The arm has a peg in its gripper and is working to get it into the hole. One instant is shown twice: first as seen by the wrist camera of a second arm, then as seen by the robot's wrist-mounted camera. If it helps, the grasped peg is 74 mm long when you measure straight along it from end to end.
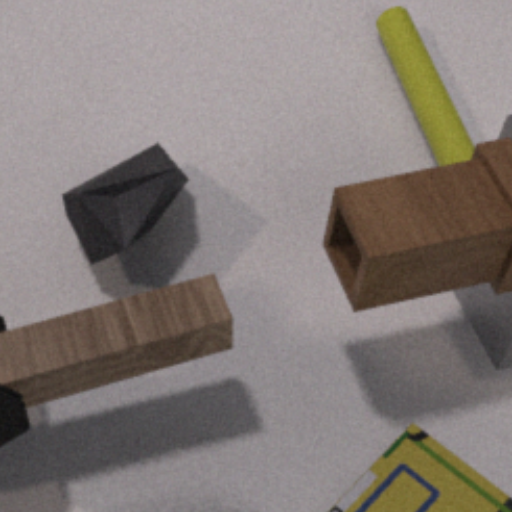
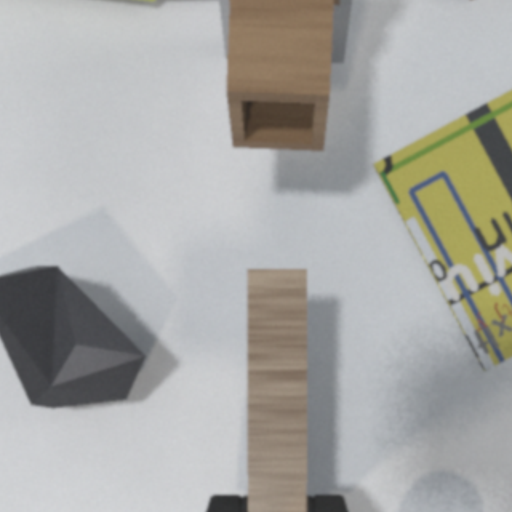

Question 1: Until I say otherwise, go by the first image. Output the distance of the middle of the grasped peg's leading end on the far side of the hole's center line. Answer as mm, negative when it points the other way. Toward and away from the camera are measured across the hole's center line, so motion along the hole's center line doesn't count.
+8.3
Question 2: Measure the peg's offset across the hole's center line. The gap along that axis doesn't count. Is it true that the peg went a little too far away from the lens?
Yes
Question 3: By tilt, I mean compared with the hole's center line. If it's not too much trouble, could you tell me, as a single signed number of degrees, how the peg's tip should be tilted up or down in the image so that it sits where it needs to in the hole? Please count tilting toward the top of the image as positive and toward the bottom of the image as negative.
-3°
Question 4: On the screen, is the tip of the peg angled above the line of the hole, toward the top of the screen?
Yes
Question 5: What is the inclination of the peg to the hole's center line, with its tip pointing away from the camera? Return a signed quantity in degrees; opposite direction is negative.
-1
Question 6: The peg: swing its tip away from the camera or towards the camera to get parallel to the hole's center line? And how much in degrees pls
Away, 1 degree
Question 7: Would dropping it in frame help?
No
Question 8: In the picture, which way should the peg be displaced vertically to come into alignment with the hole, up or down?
Up
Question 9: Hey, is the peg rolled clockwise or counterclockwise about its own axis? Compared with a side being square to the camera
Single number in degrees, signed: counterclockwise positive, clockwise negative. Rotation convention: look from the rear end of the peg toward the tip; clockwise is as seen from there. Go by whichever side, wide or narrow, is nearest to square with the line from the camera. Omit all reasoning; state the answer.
+32
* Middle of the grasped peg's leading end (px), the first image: (223, 311)
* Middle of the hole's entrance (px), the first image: (344, 250)
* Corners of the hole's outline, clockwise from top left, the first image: (337, 205), (362, 255), (351, 295), (328, 246)
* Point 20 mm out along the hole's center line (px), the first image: (244, 272)
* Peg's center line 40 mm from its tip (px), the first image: (25, 367)
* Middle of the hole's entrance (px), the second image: (278, 123)
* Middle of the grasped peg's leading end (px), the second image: (277, 277)
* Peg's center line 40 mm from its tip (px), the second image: (277, 485)
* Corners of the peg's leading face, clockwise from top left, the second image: (247, 268), (307, 268), (304, 286), (249, 286)
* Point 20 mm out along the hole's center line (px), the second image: (273, 234)
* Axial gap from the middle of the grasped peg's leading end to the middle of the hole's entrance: 23.8 mm
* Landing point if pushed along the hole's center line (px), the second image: (282, 154)
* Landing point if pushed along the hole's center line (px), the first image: (337, 286)
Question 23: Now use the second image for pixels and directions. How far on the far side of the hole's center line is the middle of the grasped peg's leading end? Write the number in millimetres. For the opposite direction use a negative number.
+10.5
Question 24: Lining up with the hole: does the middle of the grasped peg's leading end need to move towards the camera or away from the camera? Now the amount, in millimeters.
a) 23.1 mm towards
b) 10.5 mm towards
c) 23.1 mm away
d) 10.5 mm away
b
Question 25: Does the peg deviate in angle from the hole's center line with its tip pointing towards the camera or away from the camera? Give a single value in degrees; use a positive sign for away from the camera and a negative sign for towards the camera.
-3
